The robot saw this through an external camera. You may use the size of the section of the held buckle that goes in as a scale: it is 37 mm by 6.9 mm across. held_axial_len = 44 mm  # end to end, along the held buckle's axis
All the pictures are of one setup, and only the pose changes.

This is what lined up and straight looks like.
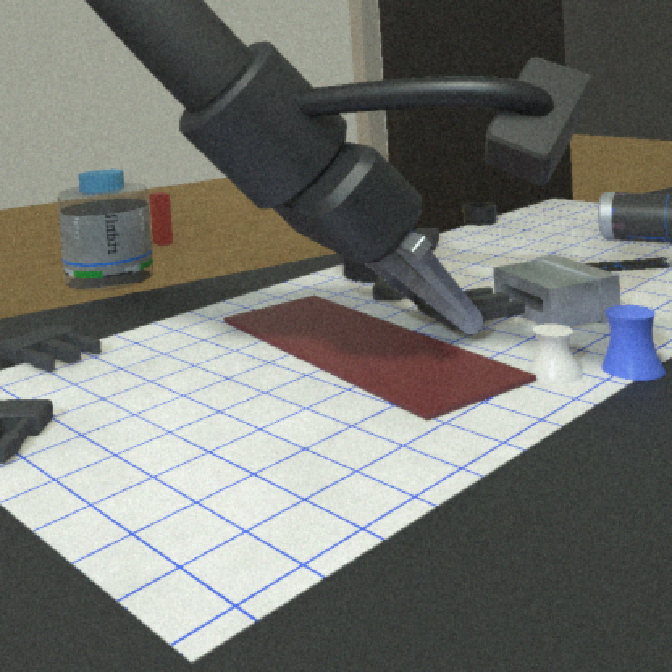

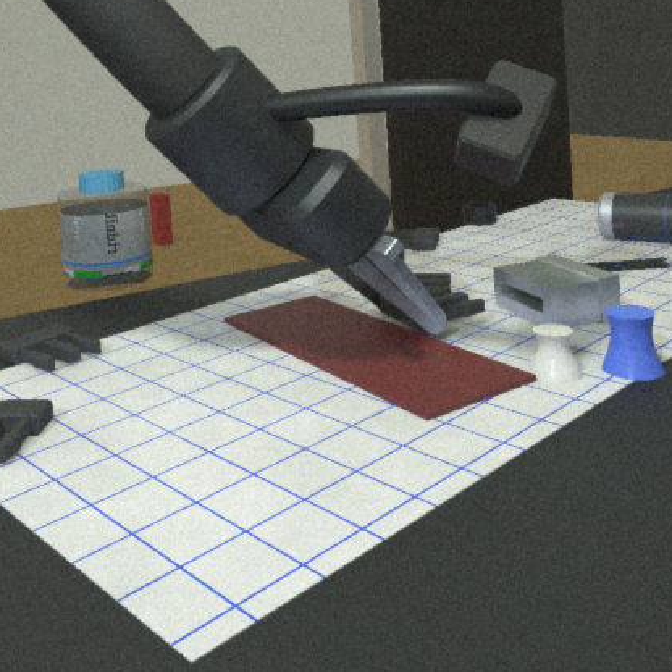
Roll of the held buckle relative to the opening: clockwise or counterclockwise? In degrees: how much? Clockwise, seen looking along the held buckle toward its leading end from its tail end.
0.0°

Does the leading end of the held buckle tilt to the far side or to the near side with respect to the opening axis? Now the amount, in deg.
5.3° to the far side

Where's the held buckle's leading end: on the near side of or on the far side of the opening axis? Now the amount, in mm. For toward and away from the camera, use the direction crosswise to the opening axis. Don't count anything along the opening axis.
13 mm to the far side
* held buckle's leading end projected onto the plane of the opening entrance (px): (506, 291)

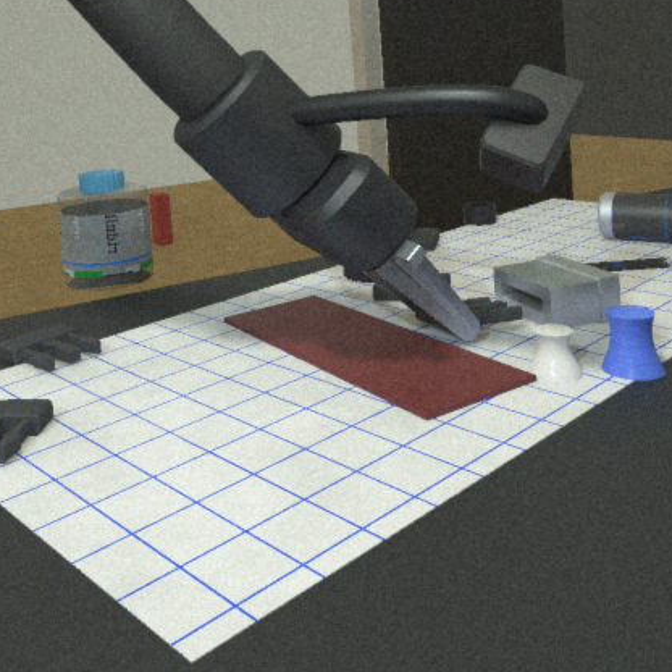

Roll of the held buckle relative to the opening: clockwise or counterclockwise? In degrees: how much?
5.1° counterclockwise

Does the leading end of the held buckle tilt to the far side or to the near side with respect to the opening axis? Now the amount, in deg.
0.8° to the far side

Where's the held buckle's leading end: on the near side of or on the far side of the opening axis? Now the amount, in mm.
1 mm to the far side
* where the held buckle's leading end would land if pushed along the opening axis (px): (521, 304)

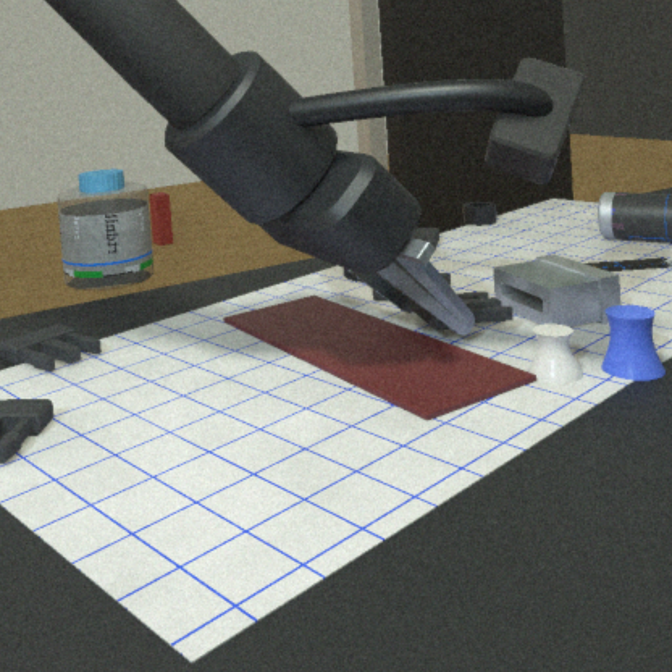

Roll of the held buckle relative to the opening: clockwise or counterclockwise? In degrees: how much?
0.0°

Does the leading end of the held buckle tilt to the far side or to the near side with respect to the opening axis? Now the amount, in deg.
7.0° to the near side

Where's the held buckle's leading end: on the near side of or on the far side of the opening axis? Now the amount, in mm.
2 mm to the near side
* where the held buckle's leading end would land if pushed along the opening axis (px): (524, 300)

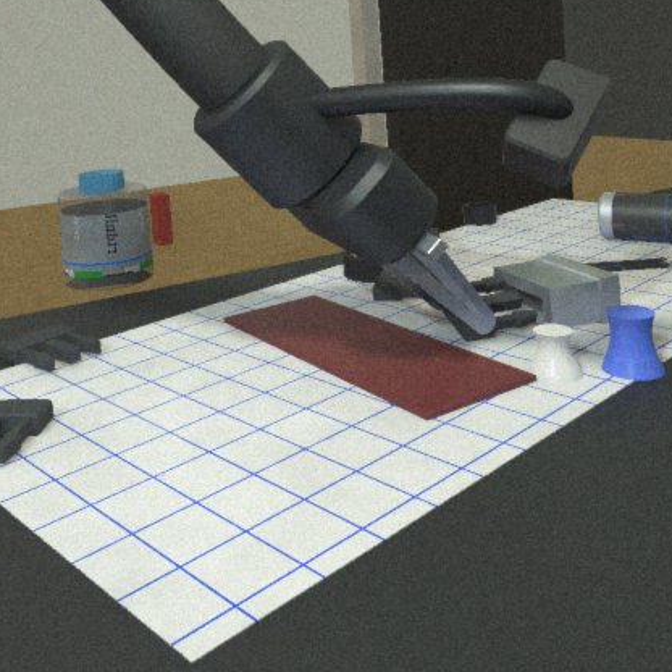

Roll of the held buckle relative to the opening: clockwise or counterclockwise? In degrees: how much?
23.5° clockwise

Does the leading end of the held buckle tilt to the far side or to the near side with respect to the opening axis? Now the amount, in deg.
0.0°

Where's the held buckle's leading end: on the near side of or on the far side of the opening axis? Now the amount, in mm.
2 mm to the near side
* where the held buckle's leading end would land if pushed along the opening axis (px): (523, 298)

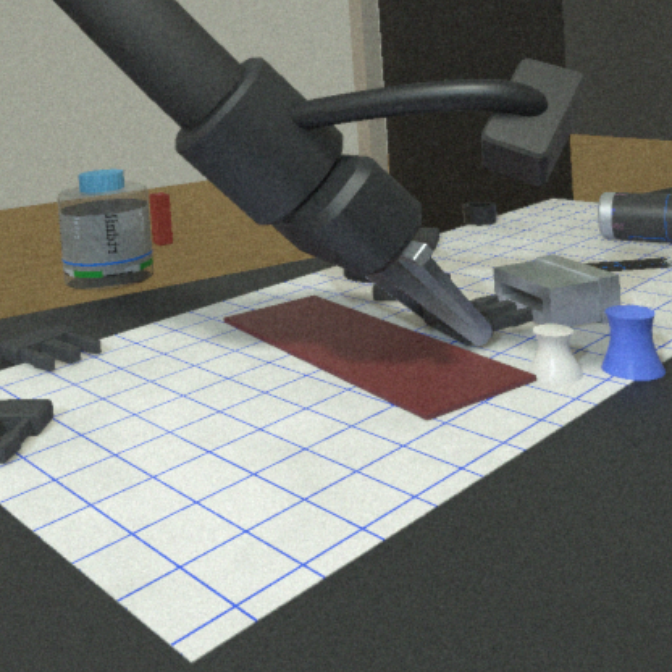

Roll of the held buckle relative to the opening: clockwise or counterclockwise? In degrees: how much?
0.9° counterclockwise

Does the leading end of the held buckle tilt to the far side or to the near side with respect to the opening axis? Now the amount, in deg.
0.2° to the far side

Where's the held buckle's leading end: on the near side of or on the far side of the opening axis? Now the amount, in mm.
5 mm to the near side
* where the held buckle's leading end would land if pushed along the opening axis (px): (528, 304)

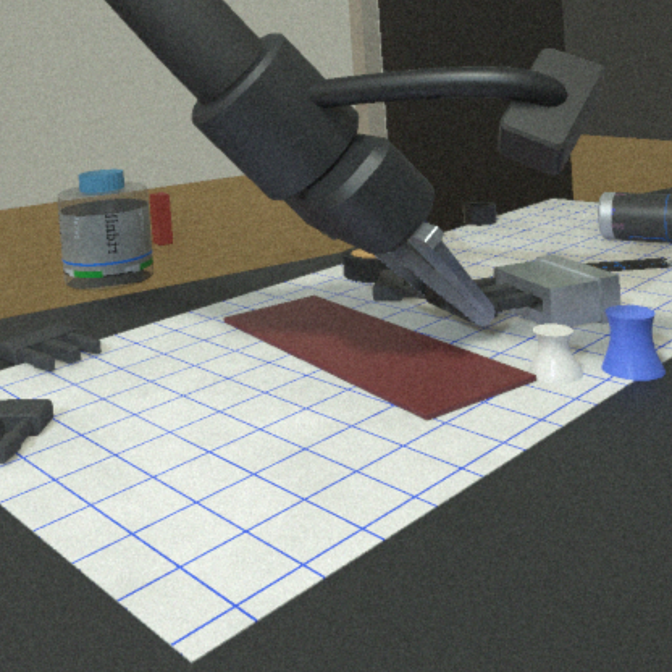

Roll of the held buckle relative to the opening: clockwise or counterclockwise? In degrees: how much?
2.8° clockwise

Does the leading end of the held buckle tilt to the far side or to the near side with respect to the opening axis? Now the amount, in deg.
7.2° to the far side

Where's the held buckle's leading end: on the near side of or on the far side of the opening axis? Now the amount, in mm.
3 mm to the far side
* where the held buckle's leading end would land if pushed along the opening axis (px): (516, 289)

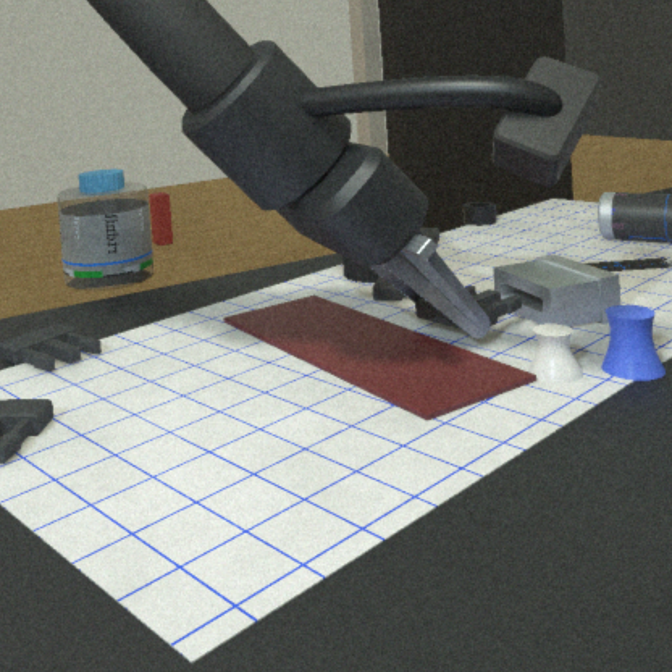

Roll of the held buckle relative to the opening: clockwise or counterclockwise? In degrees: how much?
0.0°

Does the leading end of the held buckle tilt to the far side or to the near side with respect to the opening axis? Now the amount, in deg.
19.9° to the far side

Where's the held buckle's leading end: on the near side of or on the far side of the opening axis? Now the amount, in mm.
6 mm to the far side
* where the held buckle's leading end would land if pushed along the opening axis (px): (514, 293)
